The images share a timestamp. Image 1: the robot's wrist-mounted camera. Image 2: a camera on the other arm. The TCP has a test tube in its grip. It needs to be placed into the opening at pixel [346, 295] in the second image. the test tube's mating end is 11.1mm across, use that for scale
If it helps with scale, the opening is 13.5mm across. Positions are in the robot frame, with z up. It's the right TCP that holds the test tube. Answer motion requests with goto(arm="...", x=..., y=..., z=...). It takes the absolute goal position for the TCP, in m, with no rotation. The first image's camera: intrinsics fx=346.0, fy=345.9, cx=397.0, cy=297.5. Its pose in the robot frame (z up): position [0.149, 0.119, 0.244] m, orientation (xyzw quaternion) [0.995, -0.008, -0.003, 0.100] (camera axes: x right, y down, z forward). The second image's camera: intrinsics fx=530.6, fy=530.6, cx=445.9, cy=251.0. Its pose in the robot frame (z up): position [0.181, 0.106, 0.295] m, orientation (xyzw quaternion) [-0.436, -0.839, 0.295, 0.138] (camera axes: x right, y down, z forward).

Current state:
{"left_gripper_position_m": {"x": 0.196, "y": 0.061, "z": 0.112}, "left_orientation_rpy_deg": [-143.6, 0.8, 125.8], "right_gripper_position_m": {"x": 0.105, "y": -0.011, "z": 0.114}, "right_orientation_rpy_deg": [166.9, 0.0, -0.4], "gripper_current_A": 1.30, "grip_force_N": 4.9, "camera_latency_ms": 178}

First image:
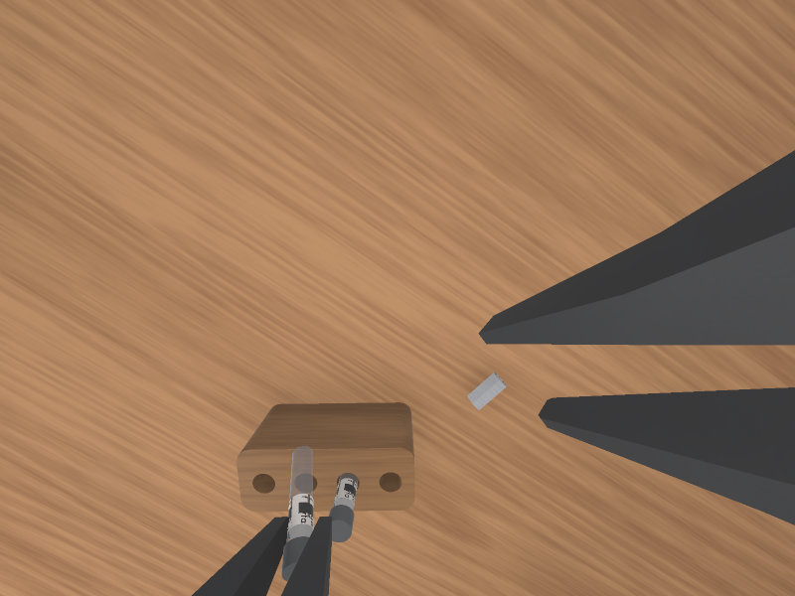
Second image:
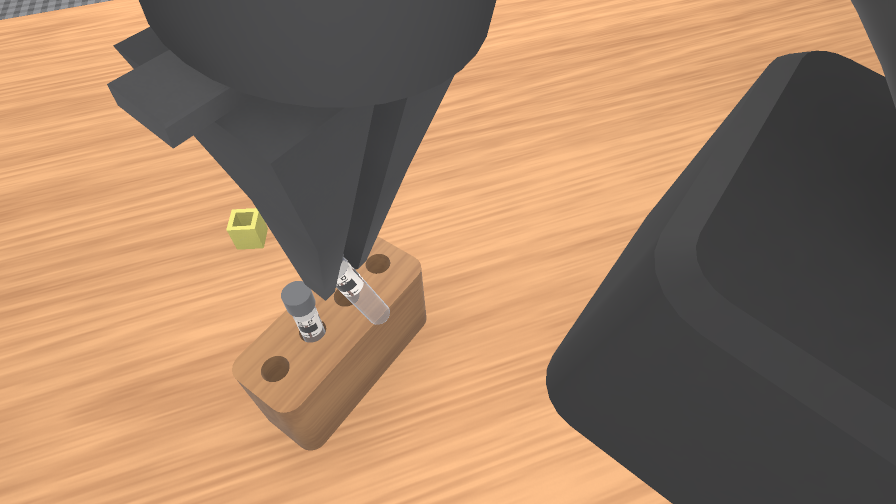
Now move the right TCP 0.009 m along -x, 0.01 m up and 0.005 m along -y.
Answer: goto(arm="right", x=0.096, y=-0.016, z=0.124)
